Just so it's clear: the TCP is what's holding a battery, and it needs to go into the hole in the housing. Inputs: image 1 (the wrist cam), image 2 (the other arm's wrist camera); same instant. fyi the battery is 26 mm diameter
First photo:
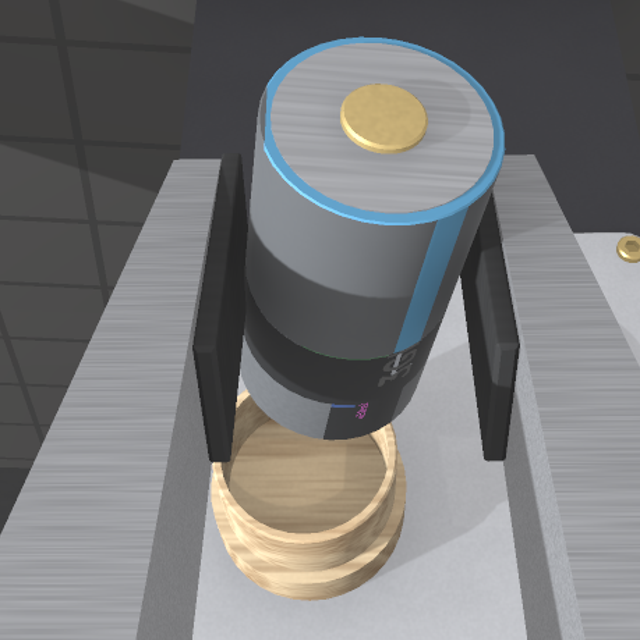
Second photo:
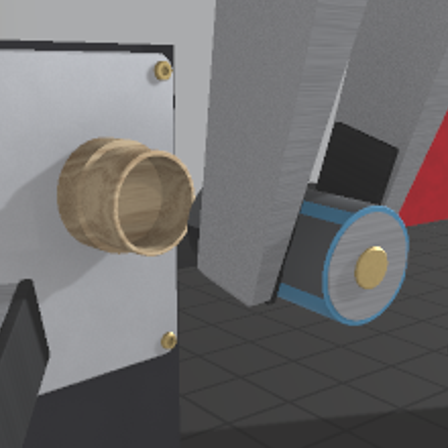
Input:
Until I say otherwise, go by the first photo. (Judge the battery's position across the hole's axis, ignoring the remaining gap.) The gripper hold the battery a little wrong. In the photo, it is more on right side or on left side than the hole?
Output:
Right side
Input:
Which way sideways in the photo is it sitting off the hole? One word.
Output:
right
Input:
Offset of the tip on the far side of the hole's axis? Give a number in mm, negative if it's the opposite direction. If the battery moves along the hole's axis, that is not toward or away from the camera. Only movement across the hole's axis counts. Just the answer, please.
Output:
-1
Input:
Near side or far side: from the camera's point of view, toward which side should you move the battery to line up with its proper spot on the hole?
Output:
Far side
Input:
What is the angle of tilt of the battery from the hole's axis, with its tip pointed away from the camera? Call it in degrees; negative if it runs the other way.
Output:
-1
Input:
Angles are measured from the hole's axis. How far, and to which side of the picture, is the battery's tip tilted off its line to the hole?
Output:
8° to the left
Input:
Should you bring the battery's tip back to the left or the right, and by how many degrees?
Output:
The right, 8°
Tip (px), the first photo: (329, 356)
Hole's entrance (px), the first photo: (304, 450)
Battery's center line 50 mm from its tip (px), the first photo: (383, 122)
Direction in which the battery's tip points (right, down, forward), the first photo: [-0.10, 0.59, 0.80]
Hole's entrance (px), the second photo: (156, 204)
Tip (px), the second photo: (227, 221)
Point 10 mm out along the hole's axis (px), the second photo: (178, 209)
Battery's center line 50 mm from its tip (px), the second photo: (368, 267)
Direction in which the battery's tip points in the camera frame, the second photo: [-0.59, -0.30, 0.75]
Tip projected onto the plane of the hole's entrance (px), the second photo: (142, 203)
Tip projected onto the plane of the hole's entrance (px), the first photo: (335, 454)
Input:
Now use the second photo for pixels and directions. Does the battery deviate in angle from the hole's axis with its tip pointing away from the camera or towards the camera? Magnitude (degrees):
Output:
Away, 7°
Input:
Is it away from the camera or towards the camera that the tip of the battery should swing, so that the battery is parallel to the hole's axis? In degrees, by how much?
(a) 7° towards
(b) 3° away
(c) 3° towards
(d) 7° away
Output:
a
